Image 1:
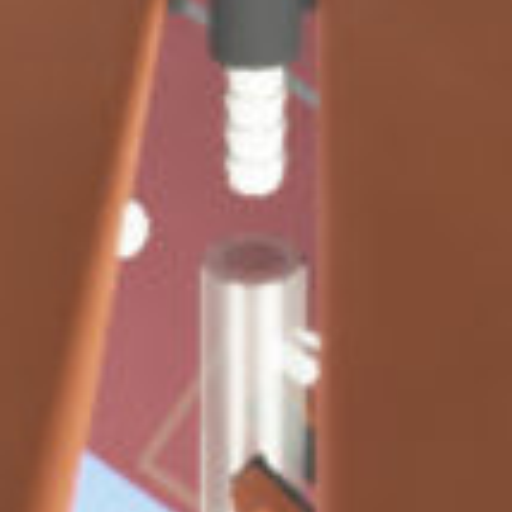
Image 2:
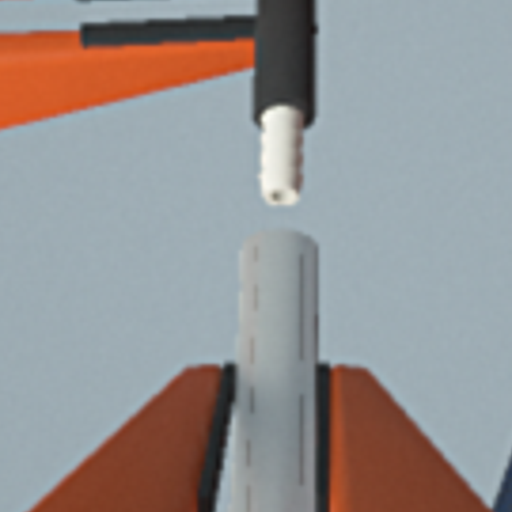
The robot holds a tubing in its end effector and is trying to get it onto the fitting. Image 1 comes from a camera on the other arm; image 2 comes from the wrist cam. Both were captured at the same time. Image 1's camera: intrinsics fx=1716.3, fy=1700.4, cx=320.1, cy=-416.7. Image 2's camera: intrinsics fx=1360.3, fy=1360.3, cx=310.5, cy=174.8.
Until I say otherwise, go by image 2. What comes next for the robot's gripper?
It's lined up and straight, so guide it straight on.
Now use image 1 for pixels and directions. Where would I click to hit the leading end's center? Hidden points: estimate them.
[252, 257]
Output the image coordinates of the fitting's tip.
[254, 181]
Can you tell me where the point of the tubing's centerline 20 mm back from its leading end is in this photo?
[252, 437]
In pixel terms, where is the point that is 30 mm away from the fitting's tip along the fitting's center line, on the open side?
[253, 452]
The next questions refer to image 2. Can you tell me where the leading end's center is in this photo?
[280, 247]
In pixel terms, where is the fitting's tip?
[281, 196]
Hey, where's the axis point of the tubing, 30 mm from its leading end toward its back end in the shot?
[274, 453]
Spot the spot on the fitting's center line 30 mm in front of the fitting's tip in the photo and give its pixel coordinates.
[276, 392]
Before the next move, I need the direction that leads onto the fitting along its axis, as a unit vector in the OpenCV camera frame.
[0.01, -0.83, 0.56]
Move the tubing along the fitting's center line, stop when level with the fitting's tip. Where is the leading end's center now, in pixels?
[281, 197]
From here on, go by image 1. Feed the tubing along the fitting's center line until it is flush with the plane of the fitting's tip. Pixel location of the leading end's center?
[252, 181]
